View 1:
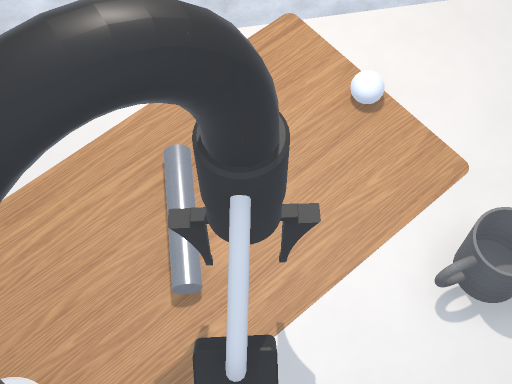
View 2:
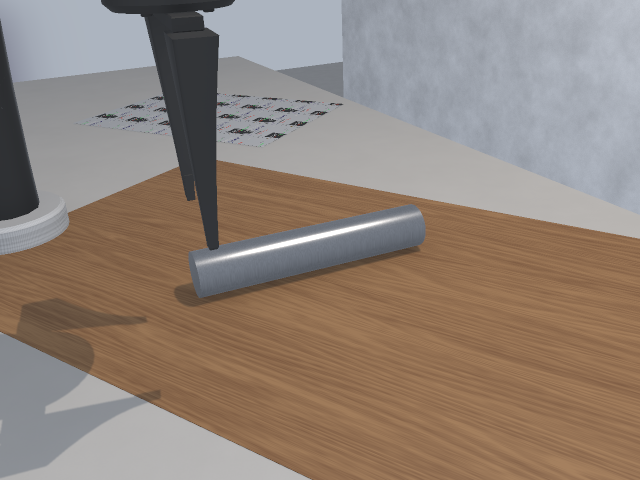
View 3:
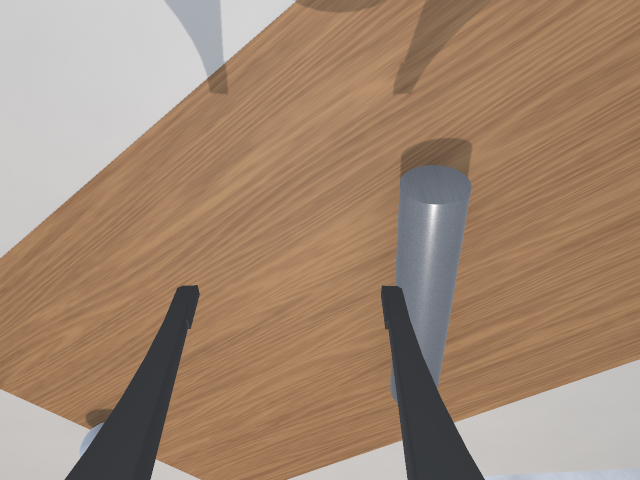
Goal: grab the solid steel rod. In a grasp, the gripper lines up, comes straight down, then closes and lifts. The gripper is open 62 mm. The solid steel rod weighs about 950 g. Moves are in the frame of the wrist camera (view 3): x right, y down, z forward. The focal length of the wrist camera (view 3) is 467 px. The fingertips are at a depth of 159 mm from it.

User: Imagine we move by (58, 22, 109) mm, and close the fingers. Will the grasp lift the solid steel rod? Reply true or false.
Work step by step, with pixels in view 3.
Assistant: Open fingertips: (348, 307) and (456, 307)
Their height above the table: 9 mm
Way in: clear.
The fingers overlap it by 21 mm from their tips.
Width at the pads: 30 mm
Once gripped, the pads press on it head-on.
Weight: about 950 g
Center of mass: (422, 307), 7 mm horizontally from the middle of where it's gripped
The pads can hold that.
Answer: true
